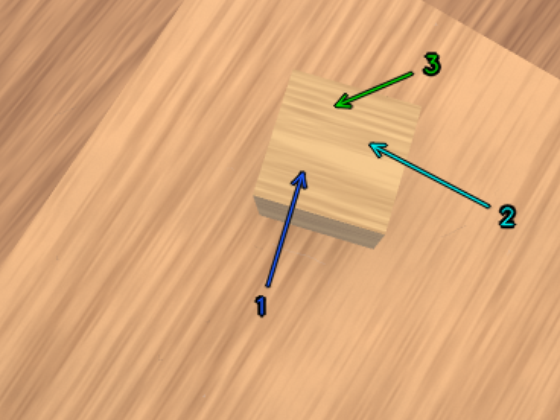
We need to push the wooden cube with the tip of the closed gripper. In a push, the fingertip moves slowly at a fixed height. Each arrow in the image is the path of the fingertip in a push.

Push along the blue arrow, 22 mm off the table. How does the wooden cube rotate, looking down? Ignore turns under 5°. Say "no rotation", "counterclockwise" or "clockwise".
clockwise
